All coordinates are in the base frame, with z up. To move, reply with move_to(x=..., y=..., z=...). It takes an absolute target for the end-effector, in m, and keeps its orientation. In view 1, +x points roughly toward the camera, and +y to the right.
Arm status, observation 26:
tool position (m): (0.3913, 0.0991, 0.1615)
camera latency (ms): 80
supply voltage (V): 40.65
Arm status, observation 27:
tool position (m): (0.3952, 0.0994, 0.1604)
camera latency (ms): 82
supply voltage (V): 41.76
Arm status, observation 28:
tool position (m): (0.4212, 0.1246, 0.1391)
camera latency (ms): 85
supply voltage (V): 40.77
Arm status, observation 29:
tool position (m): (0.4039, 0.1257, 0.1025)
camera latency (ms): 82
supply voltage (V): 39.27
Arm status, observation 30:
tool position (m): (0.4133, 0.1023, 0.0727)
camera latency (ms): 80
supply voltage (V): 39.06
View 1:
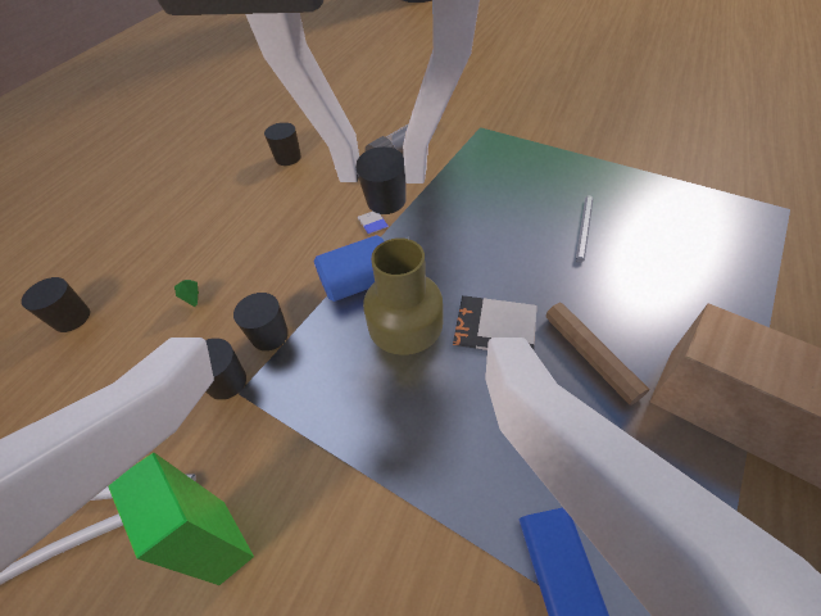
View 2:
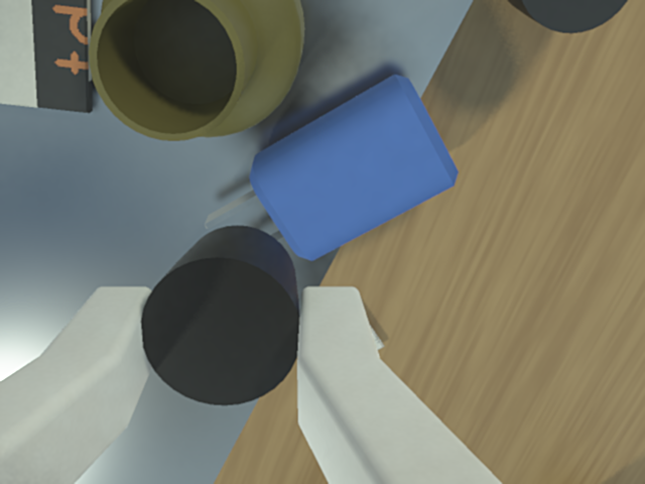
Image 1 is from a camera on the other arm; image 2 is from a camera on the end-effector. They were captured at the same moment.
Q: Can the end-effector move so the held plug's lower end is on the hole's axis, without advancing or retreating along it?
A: move_to(x=0.4521, y=0.1106, z=0.0727)
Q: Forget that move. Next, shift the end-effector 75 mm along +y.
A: move_to(x=0.4133, y=0.1773, z=0.0727)
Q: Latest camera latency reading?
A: 80 ms
